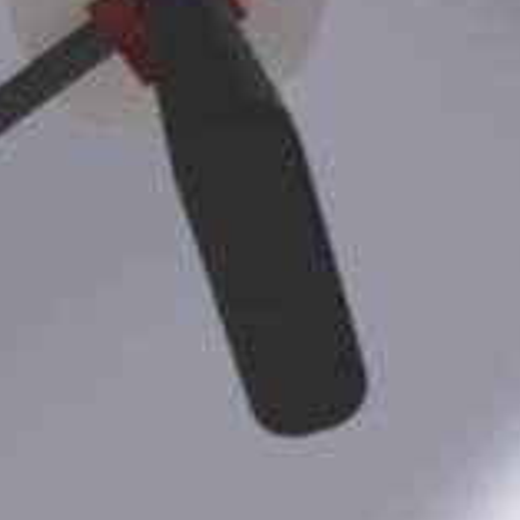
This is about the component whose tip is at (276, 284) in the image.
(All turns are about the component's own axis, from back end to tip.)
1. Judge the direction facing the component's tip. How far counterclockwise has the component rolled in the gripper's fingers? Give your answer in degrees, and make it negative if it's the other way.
-18.0
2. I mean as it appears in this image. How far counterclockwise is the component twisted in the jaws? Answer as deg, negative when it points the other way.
-18.0
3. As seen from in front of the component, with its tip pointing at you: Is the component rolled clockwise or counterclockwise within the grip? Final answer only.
clockwise
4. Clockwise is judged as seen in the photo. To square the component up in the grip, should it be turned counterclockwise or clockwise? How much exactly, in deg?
18.0° counterclockwise
